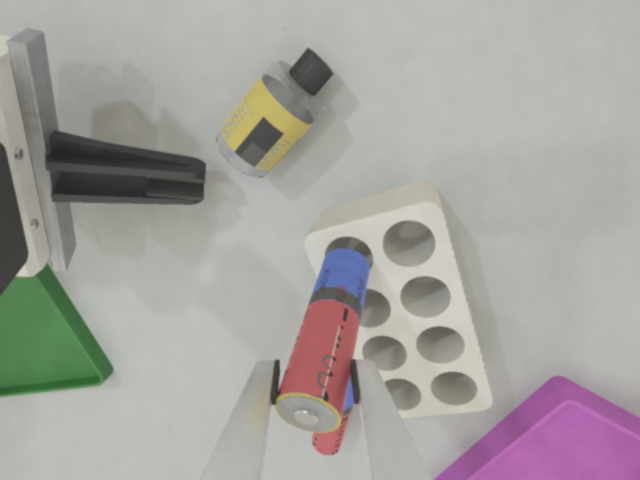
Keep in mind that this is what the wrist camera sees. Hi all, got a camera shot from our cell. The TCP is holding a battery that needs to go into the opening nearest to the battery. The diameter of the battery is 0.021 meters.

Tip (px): [346, 266]
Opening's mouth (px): [348, 258]
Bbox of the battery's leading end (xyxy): [323, 247, 369, 284]
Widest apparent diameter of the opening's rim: 49 px
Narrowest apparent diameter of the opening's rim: 43 px
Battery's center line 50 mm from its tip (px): [321, 359]
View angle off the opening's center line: 28°
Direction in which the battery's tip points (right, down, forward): [0.22, -0.58, 0.78]
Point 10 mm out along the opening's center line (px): [345, 269]
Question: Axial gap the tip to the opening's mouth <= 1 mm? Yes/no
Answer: No
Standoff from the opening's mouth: 6 mm
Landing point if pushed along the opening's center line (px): [348, 259]
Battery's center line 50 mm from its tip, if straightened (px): [324, 338]
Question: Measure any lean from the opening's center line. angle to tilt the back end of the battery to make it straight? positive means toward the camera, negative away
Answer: +12°
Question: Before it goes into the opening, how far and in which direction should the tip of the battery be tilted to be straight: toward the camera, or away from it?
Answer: 12° away from the camera
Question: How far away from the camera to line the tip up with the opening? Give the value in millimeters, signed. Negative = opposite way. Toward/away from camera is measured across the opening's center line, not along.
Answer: -1
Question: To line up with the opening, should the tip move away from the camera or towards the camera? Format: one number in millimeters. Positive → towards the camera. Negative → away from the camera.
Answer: 1
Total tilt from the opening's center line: 12°
